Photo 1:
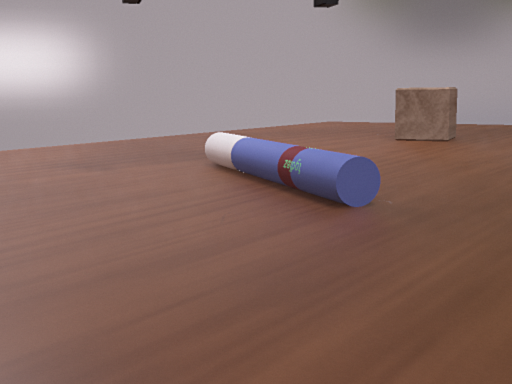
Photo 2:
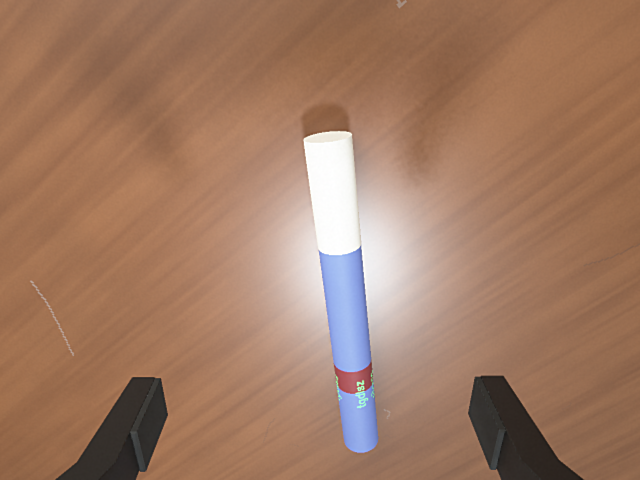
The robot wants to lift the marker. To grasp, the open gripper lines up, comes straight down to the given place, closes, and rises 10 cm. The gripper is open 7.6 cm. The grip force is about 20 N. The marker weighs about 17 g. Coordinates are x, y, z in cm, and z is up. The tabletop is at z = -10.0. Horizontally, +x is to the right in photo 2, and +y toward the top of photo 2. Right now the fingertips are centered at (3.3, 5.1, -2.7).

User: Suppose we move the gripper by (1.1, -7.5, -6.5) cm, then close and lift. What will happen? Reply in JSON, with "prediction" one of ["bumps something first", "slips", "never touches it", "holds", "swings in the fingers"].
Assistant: {"prediction": "holds"}

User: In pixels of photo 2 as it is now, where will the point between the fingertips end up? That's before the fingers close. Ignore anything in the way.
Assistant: (342, 416)

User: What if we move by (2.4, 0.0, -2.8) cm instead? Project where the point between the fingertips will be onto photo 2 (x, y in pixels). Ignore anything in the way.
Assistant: (394, 327)
